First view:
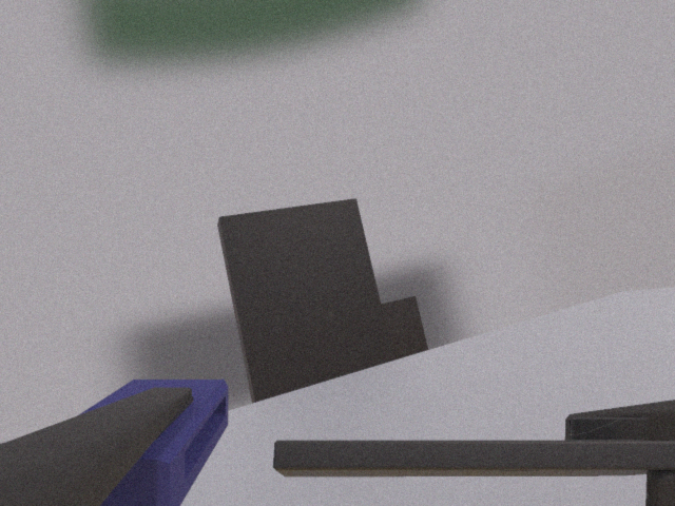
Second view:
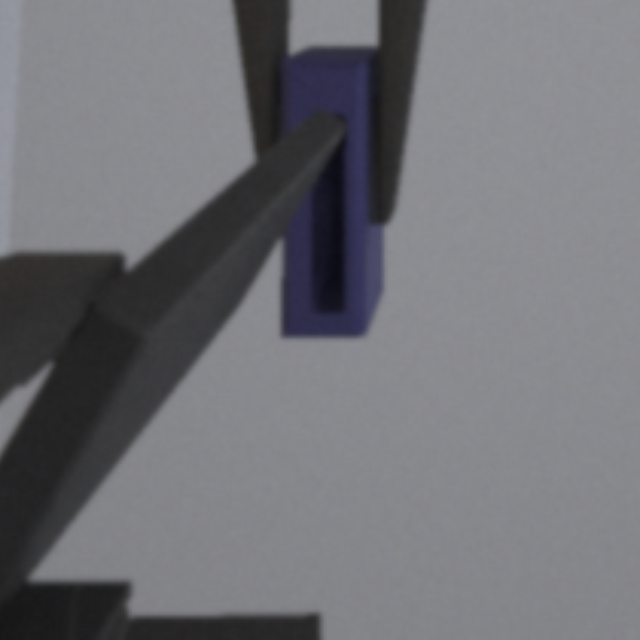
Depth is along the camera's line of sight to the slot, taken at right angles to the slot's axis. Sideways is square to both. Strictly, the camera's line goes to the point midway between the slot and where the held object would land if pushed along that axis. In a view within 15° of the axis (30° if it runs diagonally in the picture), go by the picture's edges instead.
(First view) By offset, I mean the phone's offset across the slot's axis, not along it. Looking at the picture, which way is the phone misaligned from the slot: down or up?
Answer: Down
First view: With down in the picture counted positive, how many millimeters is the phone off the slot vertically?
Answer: 9.3 mm
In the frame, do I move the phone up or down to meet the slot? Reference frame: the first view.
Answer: up
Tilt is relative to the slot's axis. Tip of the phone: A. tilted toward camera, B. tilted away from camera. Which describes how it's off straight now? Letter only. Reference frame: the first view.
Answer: A
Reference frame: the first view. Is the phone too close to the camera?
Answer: Yes.
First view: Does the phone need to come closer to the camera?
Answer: No.
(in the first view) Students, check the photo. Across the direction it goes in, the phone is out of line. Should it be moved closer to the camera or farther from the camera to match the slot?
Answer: Farther
